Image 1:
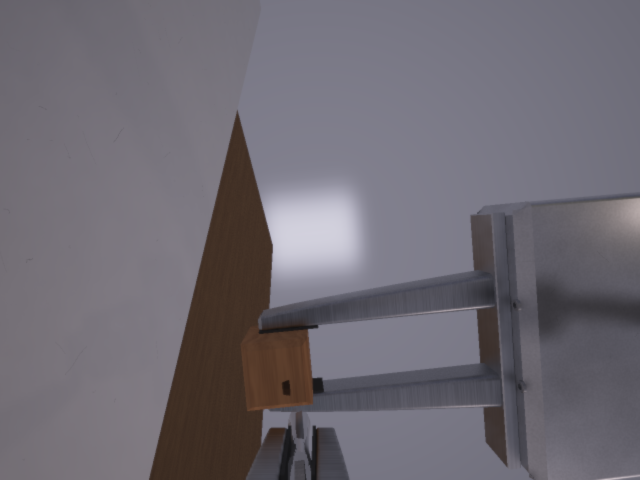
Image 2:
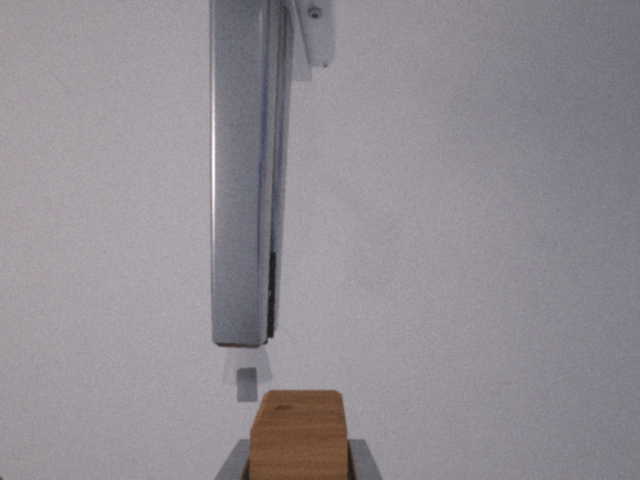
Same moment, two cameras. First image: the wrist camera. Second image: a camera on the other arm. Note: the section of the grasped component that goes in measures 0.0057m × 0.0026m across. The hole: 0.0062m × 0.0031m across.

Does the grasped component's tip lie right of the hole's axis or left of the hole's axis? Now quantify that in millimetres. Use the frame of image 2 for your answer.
left, 10.6 mm
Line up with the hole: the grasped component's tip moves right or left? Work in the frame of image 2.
right
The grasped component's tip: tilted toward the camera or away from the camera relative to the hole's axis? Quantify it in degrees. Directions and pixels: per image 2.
away, 2°
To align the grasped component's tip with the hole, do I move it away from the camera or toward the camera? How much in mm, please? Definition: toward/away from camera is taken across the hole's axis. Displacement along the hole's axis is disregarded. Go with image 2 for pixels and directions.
away, 2.9 mm
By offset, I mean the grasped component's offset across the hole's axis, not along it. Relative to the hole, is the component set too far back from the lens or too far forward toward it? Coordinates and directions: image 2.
Too far forward toward the lens, 2.9 mm.
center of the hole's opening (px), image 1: (286, 388)
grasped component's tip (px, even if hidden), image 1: (299, 417)
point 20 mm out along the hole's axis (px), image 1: (282, 414)
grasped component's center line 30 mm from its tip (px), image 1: (300, 472)
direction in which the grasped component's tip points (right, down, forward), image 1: [-0.07, -0.07, 1.00]
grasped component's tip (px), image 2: (248, 400)
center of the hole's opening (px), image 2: (284, 407)
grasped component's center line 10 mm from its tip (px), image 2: (247, 365)
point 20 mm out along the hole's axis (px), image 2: (284, 340)
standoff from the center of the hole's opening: 4.0 mm
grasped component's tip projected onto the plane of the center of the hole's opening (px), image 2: (248, 414)
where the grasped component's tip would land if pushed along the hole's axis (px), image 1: (299, 412)
